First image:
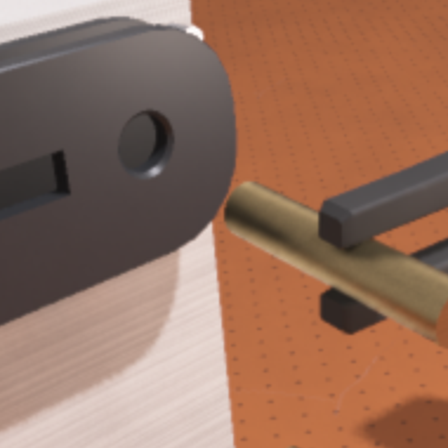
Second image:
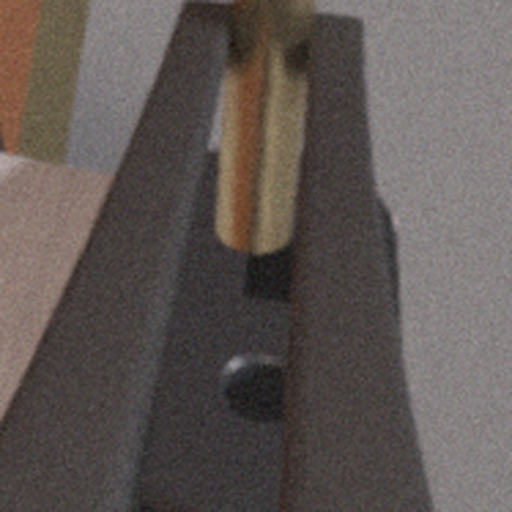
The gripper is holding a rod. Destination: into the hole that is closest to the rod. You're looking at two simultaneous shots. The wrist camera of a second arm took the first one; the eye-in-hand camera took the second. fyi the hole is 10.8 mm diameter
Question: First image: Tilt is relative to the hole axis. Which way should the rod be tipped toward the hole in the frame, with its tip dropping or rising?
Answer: dropping
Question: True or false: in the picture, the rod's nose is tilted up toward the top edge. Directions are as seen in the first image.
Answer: True
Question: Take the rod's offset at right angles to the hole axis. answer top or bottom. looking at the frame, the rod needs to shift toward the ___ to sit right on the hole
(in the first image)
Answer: top
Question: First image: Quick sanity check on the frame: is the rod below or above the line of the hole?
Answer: Below
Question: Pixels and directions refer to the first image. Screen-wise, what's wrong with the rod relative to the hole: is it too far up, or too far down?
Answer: It's too far down on the screen.
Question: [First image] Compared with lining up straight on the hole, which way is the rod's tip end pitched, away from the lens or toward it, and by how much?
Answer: Away from the lens, 3°
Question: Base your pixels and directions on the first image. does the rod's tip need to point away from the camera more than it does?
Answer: no
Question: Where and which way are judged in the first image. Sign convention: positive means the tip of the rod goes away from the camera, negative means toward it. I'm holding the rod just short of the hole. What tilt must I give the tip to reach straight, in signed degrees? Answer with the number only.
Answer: -3
